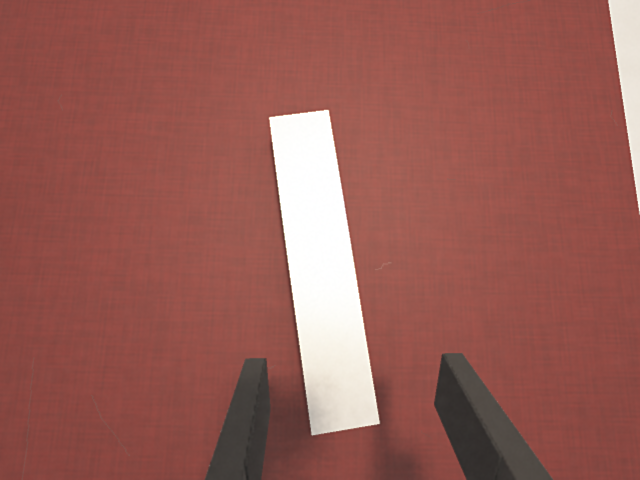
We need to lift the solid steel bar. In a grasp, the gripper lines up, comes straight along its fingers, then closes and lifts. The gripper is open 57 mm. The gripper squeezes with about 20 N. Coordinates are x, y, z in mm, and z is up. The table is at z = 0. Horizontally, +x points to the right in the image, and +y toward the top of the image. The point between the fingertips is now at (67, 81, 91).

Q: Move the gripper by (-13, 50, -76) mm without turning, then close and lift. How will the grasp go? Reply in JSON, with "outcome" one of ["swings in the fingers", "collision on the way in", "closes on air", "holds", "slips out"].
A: {"outcome": "holds"}

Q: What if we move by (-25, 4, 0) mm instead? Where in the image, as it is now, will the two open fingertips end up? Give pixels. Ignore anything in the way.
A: (194, 371) and (363, 367)
